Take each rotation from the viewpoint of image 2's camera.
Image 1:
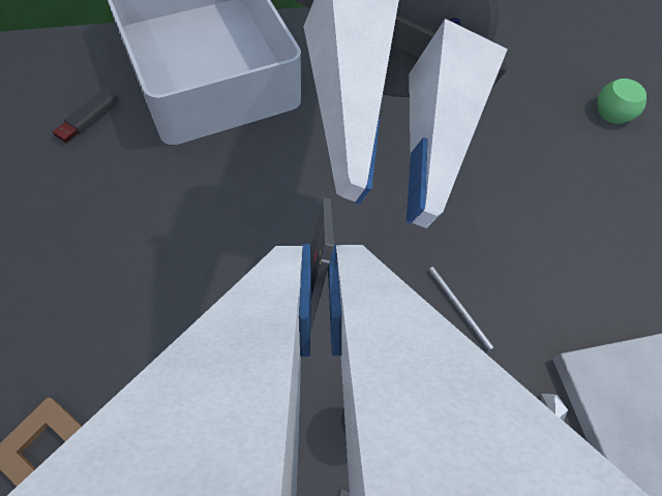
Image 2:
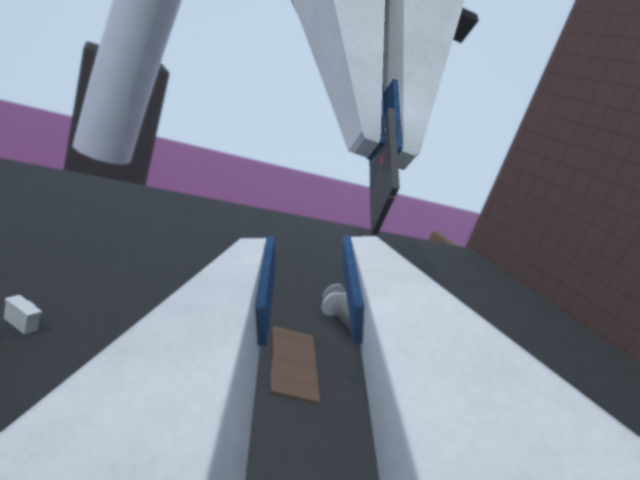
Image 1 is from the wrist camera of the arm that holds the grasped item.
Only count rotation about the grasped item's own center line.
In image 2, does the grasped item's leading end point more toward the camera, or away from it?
toward
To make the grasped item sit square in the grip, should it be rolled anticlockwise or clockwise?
clockwise
